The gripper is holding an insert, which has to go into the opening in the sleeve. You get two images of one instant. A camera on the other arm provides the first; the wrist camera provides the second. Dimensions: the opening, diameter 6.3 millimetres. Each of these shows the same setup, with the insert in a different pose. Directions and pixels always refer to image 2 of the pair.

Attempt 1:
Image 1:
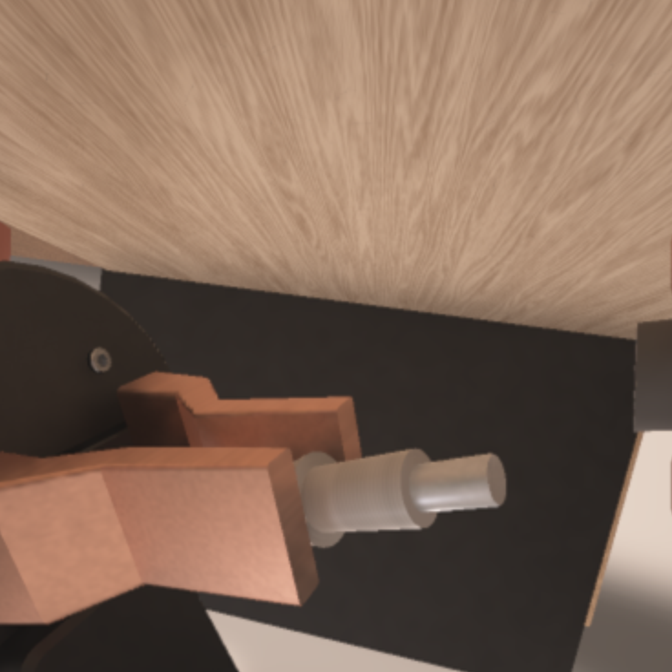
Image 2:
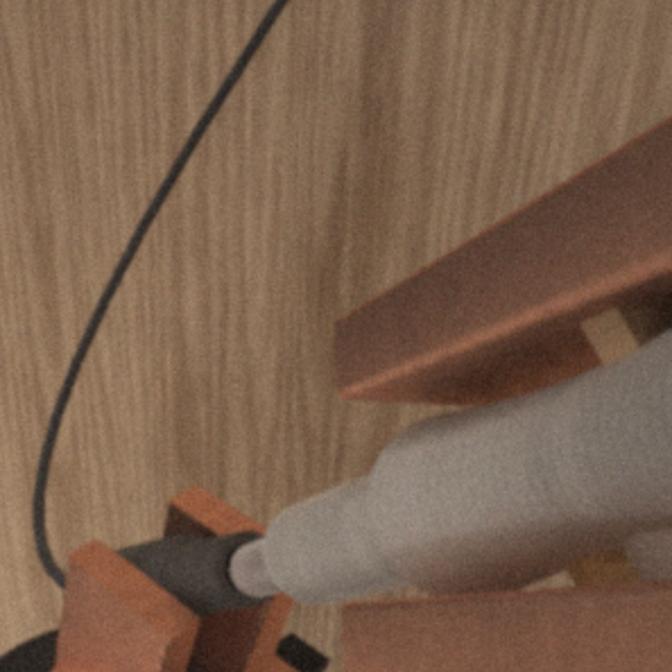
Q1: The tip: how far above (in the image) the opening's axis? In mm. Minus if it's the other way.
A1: -0.2

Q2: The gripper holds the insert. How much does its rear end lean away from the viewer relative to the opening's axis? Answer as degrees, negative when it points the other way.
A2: -11

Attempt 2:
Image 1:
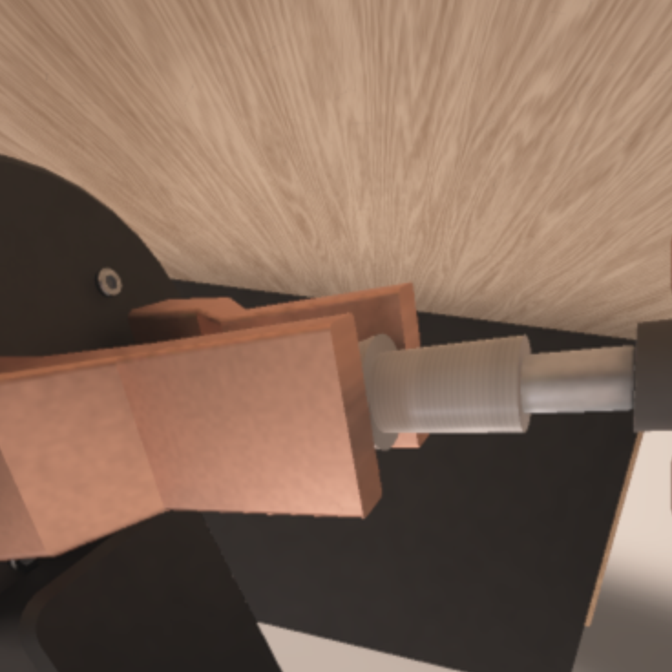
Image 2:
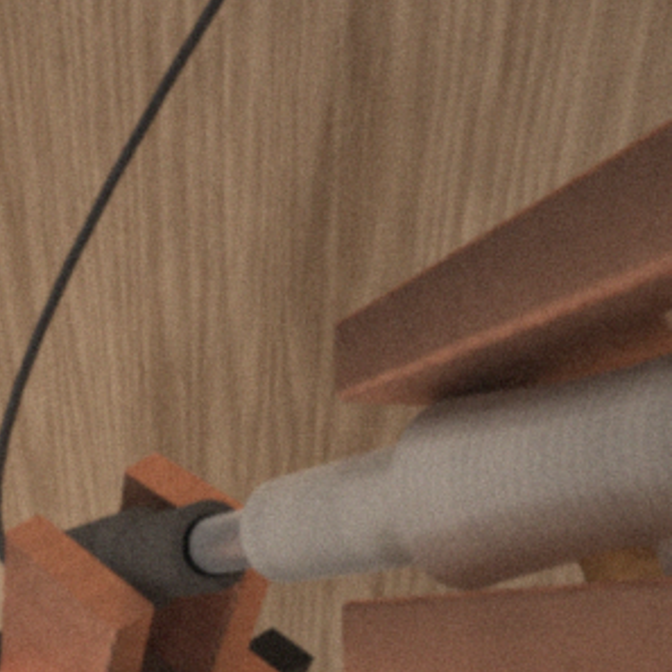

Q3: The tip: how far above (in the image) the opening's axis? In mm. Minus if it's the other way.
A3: 0.0

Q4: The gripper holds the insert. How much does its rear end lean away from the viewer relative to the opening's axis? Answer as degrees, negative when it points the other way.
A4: 0
